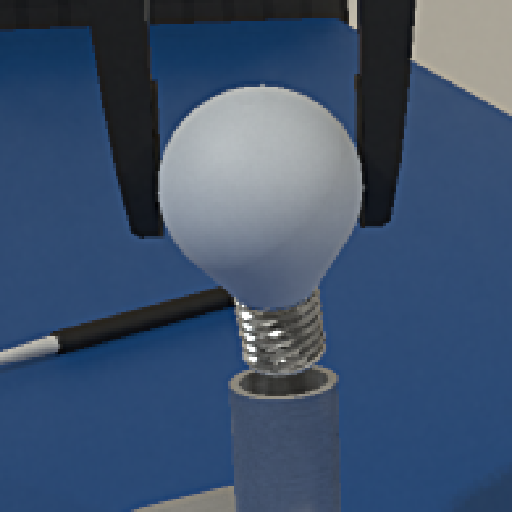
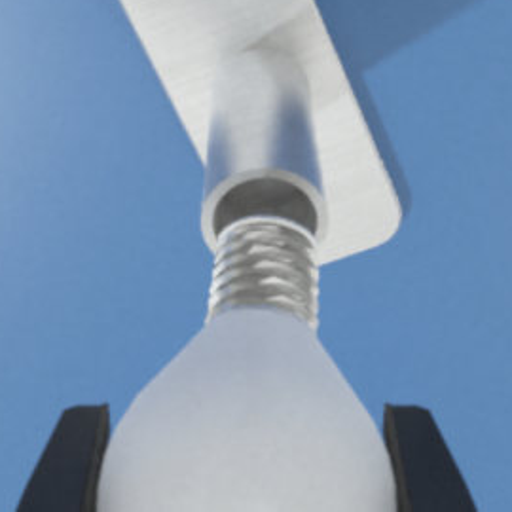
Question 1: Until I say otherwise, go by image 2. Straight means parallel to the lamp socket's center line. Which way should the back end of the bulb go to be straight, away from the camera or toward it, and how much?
Toward the camera, 17 degrees.
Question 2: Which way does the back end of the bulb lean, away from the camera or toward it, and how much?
Away from the camera, 17 degrees.
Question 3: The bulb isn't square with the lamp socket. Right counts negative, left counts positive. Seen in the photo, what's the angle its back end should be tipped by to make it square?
-6°
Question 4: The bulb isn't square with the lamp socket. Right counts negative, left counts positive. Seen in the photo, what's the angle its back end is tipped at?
6°
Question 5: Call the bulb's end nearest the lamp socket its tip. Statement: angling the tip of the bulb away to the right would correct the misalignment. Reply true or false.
false
